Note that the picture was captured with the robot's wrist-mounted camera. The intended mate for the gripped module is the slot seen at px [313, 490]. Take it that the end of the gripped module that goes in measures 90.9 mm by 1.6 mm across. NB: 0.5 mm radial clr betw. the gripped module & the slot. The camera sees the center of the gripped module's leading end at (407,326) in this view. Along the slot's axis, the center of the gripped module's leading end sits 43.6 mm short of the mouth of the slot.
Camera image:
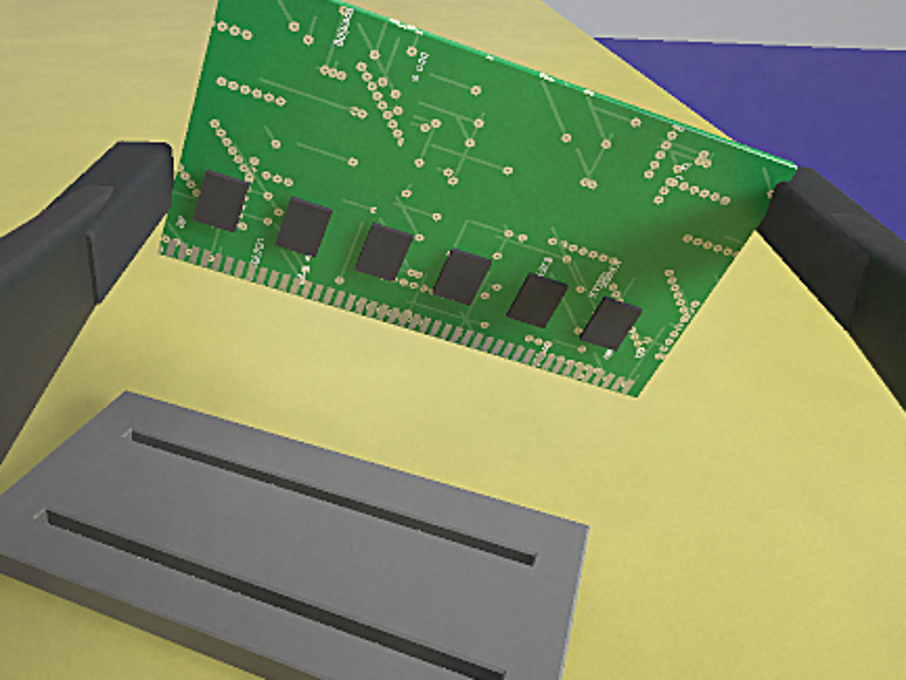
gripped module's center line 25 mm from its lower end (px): (458,218)
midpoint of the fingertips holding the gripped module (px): (465,184)
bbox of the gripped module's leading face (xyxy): [170, 252, 625, 395]
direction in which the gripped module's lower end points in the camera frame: [-0.34, 0.82, 0.47]
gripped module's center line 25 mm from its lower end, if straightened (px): (414,198)
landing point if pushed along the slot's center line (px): (397,518)
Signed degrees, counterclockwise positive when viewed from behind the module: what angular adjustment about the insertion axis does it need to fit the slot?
-19
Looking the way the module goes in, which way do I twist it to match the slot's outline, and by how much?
Clockwise, 19°
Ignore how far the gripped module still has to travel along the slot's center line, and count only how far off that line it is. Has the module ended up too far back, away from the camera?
No
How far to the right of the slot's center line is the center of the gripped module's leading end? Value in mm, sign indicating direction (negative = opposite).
+17.2
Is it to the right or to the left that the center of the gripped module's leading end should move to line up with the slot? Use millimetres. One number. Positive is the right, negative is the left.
-17.2
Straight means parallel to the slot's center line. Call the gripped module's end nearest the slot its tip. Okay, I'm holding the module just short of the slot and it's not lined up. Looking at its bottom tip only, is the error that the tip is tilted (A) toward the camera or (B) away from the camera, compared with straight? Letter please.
B
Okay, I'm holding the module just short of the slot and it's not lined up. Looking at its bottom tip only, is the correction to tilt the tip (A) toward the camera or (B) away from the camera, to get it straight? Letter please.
A
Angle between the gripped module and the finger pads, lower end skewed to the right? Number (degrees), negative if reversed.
-18
